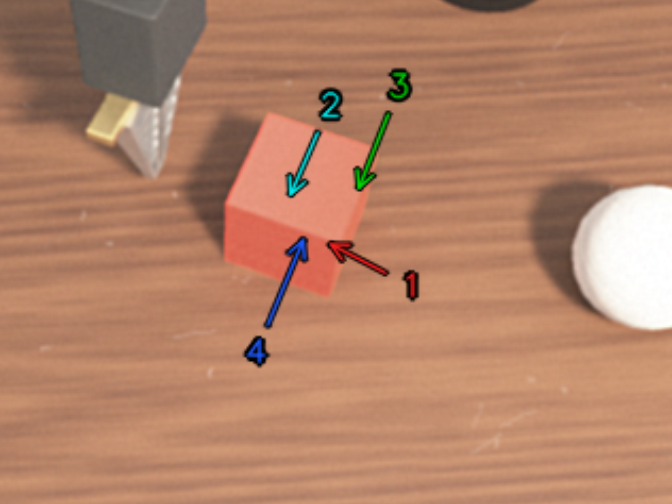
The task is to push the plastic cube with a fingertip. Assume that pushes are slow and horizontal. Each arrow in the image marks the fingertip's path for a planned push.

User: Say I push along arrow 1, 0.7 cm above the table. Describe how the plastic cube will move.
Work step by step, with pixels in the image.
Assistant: The push goes from [385, 273] to [331, 244].
In the image, it goes mostly left.
The center of mass is at [299, 206]. Projected to the push's height, it's at [296, 227].
The push's line passes through the center of mass.
Pushing left, through the center of mass, slides it with almost no turn.
Answer: It slides along with almost no turn.
